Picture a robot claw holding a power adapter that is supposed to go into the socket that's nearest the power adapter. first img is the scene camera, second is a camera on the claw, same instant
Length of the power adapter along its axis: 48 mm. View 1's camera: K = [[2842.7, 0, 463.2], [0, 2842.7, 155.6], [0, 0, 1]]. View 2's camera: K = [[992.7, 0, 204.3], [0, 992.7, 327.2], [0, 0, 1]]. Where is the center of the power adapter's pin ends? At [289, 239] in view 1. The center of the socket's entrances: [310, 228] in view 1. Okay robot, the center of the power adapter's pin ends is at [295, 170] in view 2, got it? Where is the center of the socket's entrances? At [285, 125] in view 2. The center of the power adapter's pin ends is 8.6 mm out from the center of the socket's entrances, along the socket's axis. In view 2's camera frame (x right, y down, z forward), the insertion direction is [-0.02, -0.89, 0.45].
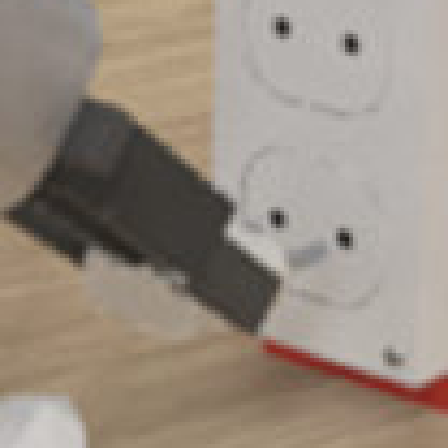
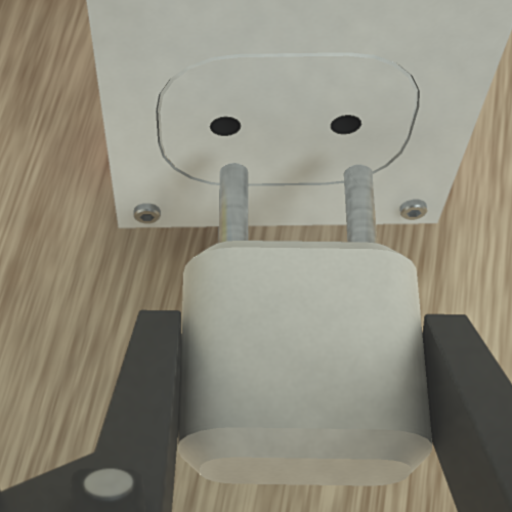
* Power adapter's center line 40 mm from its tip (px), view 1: [159, 285]
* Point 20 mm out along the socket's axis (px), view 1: [251, 251]
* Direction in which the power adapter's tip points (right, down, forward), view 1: [0.62, -0.22, 0.75]
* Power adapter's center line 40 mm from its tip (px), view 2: [302, 412]
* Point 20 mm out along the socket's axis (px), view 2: [293, 233]
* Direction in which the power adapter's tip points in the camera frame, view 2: [0.02, -0.89, 0.46]
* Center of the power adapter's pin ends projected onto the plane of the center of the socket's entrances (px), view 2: [292, 125]
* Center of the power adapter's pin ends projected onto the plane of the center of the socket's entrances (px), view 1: [314, 229]
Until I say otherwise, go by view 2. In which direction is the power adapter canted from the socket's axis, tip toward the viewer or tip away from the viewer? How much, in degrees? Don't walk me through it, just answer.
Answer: Away, 0.4°
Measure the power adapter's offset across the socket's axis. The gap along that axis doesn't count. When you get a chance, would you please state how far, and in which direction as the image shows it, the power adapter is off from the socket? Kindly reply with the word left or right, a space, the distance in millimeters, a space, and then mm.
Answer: right 1.1 mm
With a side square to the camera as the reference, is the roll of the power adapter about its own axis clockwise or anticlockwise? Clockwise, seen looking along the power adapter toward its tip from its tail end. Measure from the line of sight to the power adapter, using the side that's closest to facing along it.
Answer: Clockwise
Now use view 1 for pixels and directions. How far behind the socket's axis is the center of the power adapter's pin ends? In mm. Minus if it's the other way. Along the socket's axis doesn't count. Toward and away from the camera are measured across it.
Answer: -1.0
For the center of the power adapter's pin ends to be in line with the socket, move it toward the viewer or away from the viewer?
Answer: Away
